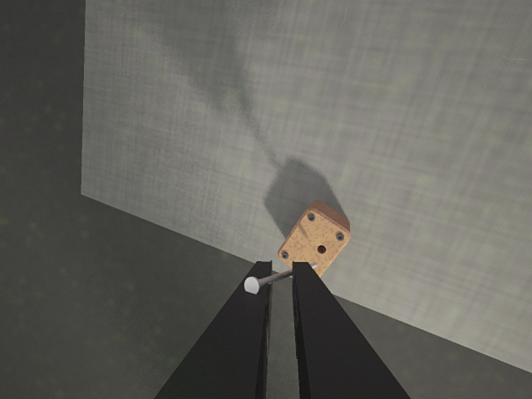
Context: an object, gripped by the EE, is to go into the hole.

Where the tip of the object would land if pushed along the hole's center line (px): (318, 257)
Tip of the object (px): (317, 264)

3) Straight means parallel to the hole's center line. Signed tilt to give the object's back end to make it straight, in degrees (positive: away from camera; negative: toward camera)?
+14.2°
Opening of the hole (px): (321, 249)
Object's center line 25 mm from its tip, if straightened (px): (310, 286)

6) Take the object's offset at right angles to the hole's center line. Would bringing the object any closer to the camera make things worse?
No

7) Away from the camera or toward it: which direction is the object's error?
Away from the camera.
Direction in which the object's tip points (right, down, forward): [0.50, 0.13, 0.86]

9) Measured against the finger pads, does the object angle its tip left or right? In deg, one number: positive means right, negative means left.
26.1
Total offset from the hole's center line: 5.5 mm
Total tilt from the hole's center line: 20.6°
